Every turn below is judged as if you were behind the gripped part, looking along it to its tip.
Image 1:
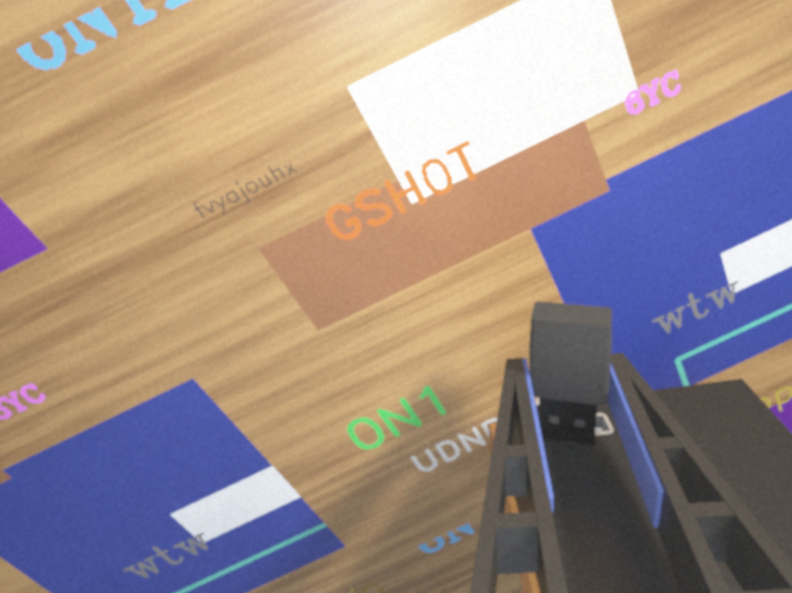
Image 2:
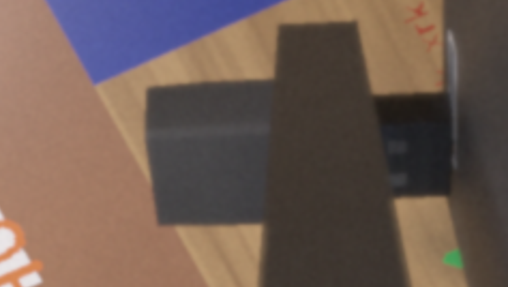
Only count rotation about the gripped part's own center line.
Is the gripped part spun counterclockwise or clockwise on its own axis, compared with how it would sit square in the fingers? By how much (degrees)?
clockwise, 15°

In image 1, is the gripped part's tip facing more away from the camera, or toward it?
away
